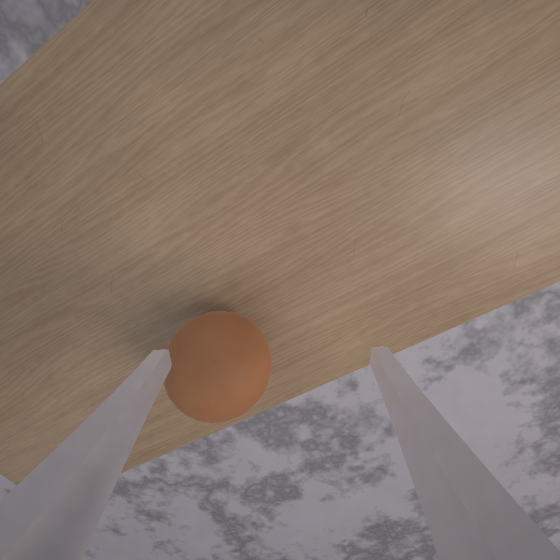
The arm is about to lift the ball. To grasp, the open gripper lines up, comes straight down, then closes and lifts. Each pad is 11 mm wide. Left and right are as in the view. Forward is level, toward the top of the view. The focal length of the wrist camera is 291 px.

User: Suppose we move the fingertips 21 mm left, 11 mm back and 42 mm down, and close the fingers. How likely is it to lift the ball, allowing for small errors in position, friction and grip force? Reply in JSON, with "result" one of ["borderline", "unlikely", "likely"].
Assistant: {"result": "unlikely"}

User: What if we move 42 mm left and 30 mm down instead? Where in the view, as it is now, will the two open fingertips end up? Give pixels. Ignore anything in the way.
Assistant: [120, 326] and [288, 323]

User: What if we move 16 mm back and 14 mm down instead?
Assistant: [183, 364] and [360, 362]

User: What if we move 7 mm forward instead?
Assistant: [168, 344] and [372, 342]

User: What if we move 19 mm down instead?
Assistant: [182, 336] and [361, 333]

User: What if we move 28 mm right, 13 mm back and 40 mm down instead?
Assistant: [237, 335] and [395, 333]

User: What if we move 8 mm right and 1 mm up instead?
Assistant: [185, 358] and [388, 356]

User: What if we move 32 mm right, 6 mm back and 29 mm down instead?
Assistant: [240, 336] and [409, 334]

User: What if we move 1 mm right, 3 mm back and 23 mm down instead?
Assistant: [187, 337] and [361, 335]
